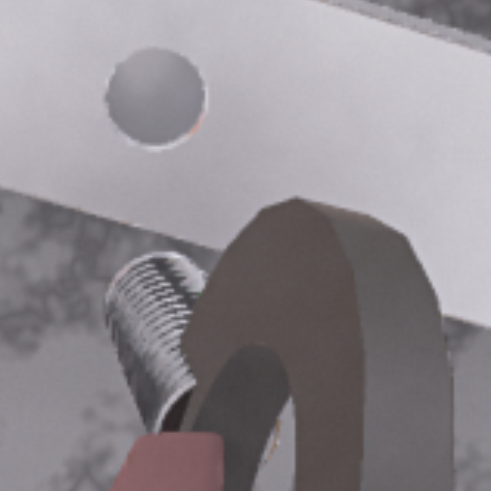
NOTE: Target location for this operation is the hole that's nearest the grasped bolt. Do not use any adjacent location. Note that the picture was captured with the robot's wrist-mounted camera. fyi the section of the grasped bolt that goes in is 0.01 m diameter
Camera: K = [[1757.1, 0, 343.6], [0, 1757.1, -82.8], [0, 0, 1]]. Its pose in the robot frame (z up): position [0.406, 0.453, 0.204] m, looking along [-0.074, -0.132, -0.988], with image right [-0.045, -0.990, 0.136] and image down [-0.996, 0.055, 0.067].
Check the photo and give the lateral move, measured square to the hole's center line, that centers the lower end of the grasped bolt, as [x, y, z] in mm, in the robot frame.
[13.0, -1.4, 0.0]
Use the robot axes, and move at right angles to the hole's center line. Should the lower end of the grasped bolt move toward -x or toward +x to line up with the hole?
+x
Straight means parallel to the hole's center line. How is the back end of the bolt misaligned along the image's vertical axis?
Tilted down
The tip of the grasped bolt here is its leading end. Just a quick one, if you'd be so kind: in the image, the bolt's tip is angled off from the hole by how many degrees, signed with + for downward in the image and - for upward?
-7°
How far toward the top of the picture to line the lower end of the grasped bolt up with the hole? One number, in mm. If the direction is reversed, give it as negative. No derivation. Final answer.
+13
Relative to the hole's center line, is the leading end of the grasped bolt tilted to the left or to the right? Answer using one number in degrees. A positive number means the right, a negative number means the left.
-8
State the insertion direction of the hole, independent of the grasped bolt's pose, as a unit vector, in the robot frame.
[0.00, 0.00, -1.00]
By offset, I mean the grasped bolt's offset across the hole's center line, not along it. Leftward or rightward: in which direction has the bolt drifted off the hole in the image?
Leftward
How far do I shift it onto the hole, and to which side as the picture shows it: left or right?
1 mm to the right
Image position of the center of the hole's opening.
[156, 98]
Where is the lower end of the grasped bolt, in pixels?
[158, 302]
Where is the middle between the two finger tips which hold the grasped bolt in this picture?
[282, 450]
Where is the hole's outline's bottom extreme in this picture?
[156, 147]
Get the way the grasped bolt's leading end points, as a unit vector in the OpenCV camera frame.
[-0.27, -0.18, 0.94]
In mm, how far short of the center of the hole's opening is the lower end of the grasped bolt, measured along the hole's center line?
Hard to tell from nearly end-on: roughly 25 to 45 mm. A side view would settle it.
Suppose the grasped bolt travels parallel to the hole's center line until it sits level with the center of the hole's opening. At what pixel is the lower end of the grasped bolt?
[149, 220]
